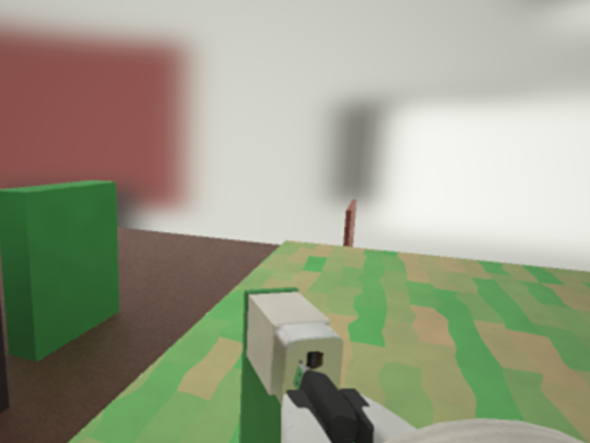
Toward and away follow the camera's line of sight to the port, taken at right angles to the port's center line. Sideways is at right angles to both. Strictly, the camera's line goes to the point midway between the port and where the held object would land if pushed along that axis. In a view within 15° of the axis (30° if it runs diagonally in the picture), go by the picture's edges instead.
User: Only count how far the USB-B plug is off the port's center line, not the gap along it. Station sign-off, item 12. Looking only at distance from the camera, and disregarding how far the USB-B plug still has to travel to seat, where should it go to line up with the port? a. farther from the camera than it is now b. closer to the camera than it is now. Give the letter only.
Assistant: a
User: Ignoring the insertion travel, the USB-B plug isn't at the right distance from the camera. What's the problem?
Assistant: It's too close to the camera.
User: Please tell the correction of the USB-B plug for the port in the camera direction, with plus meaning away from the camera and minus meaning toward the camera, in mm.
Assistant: +7.1 mm
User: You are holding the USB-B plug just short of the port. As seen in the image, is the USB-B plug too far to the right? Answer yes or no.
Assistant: No
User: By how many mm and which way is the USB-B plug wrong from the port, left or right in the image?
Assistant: 7.7 mm left
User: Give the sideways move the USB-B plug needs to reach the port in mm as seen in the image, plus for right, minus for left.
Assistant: +7.7 mm
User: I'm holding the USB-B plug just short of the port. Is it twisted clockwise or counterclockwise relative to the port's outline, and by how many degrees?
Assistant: Clockwise, 16 degrees.
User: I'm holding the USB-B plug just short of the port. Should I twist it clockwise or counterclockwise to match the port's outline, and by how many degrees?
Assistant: Counterclockwise, 16 degrees.
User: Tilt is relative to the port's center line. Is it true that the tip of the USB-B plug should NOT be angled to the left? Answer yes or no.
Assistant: no
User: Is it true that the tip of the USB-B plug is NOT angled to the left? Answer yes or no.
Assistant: yes
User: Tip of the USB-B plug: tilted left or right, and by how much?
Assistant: Right by 2°
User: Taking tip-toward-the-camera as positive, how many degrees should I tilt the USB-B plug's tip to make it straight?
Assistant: 14 degrees
